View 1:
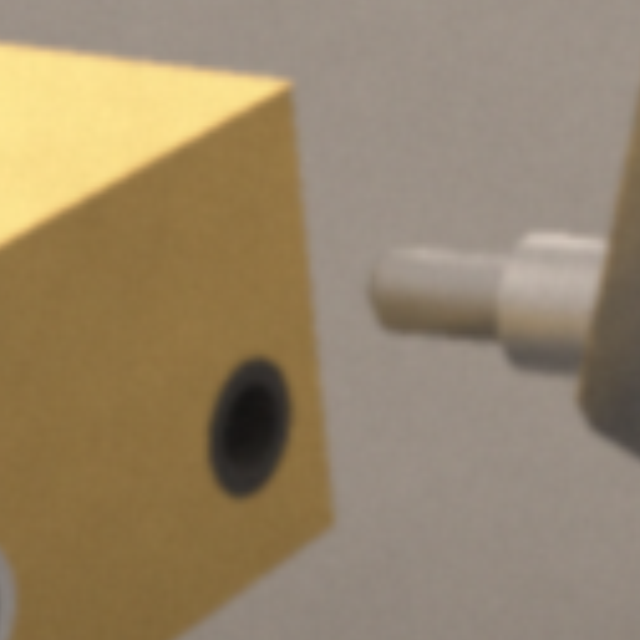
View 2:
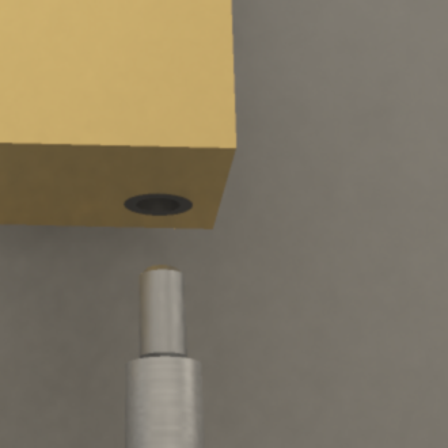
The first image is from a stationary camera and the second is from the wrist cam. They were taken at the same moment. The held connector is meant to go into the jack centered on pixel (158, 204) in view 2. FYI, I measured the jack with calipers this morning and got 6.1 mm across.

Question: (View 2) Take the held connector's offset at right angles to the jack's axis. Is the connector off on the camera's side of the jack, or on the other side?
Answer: the camera's side
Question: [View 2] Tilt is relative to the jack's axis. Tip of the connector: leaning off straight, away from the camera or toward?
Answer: Away
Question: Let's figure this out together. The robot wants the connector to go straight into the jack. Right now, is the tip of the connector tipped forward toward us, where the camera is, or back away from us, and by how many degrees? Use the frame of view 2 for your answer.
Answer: Back away from us, 2 degrees.
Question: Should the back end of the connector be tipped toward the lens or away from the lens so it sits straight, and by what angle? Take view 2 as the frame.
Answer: Away from the lens, 2°
